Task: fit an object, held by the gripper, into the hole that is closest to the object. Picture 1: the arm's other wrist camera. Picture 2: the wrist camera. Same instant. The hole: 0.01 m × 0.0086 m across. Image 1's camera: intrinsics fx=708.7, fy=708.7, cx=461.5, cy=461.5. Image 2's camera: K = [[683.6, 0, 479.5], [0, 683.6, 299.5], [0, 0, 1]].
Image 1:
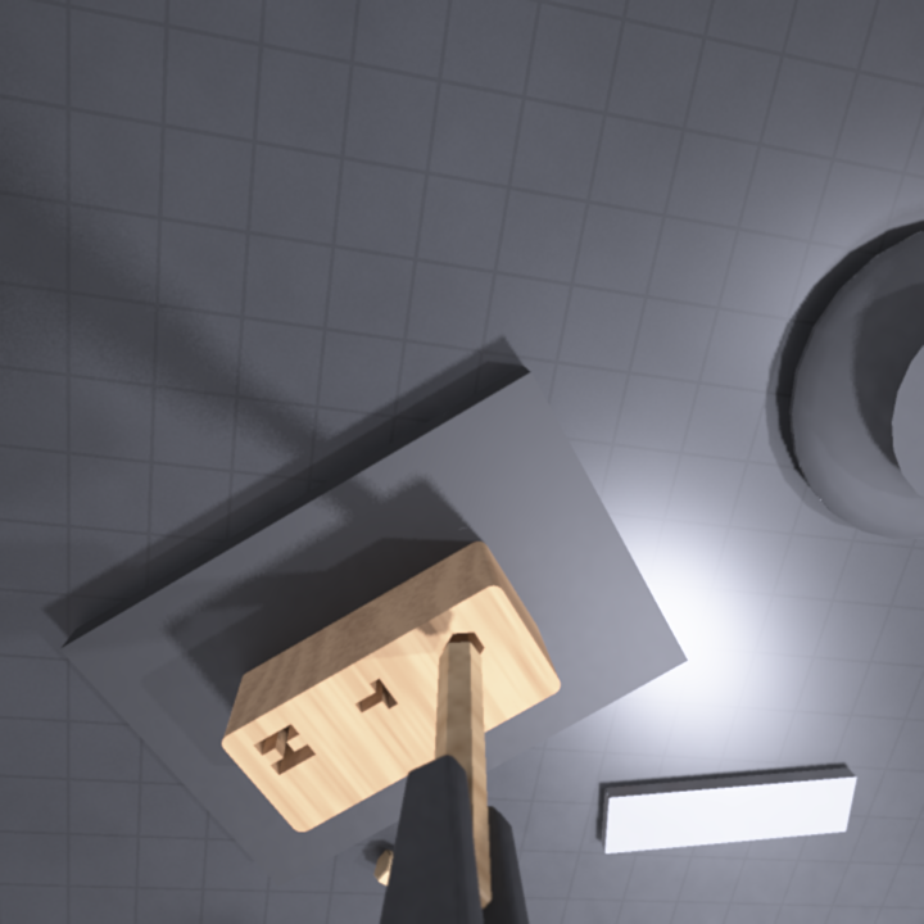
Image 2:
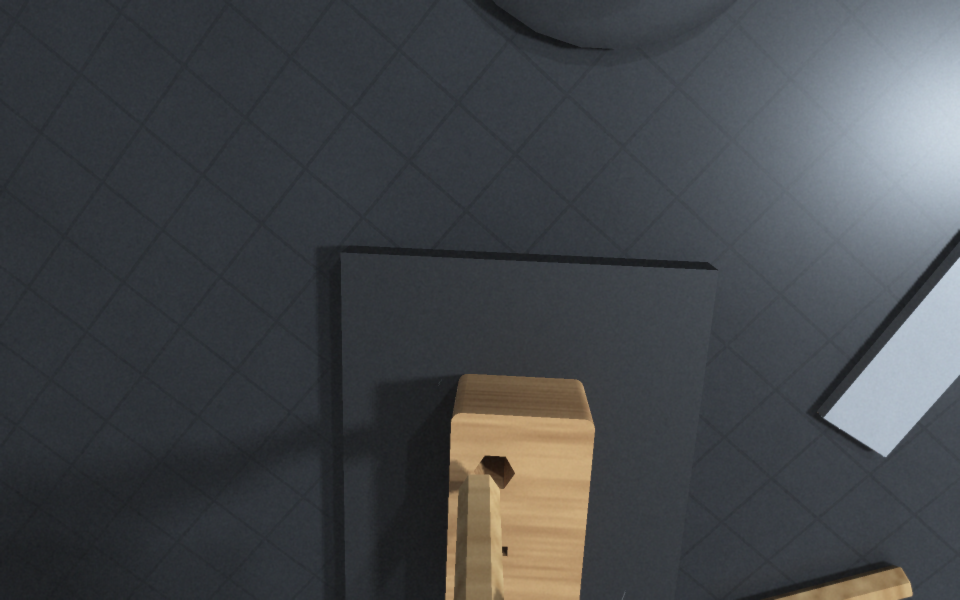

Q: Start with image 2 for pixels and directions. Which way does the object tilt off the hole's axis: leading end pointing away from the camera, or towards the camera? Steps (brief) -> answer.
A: If it were straight, the object would be seen about 31° from end-on
It's seen about 39° from end-on
Its rear end leans 39 - 31 = 8° away from the camera, so its leading end points towards the camera
So: Towards
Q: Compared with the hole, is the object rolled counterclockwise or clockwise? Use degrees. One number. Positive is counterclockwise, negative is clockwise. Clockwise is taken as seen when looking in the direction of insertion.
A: 2
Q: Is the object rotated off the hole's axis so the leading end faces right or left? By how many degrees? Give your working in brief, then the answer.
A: Leading end at (479, 487)
30 mm back along its center line: (478, 592)
If it were straight, that would be at (472, 572)
The difference has a component of 7.4 px right
At about 5.32 px/mm, that's 7.4 / 5.32 = 1.4 mm
Its rear end leans asin(1.4 / 30) = 3° that way, so its leading end points left
So: Left, 3 deg
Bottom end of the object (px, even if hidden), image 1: (460, 656)
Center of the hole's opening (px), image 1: (463, 648)
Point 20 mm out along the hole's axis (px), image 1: (474, 702)
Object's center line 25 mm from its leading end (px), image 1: (459, 743)
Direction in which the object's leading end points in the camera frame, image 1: [0.00, -0.41, 0.91]
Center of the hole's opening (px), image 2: (494, 472)
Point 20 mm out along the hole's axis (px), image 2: (492, 520)
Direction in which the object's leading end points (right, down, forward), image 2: [0.00, -0.41, 0.91]
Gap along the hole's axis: 7.5 mm
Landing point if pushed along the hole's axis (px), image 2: (480, 471)
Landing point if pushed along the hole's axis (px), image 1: (456, 638)
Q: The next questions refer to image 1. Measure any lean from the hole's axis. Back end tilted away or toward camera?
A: away
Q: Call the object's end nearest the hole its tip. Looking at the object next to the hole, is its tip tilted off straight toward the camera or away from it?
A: Its tip is tilted off toward the camera.
